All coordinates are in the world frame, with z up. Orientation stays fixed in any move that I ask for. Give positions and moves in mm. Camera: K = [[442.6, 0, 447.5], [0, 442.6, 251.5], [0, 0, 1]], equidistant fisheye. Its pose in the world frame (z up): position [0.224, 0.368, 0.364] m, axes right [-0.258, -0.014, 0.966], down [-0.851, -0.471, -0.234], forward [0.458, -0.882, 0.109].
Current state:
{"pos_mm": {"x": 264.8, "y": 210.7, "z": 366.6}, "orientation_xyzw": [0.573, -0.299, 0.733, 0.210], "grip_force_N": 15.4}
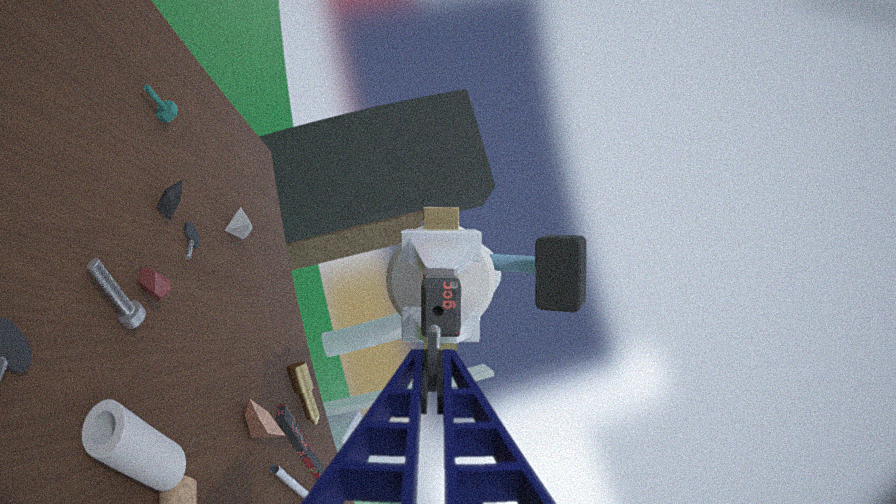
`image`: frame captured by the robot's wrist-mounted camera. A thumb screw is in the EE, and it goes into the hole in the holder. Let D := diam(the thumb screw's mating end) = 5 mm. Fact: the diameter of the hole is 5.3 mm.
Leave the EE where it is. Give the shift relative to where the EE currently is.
{"x": 0.0, "y": 0.0, "z": 0.0}
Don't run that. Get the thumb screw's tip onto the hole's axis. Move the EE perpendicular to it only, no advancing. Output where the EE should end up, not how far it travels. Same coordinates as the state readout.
{"x": 265.0, "y": 211.0, "z": 368.1}
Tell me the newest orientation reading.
[0.573, -0.299, 0.733, 0.210]
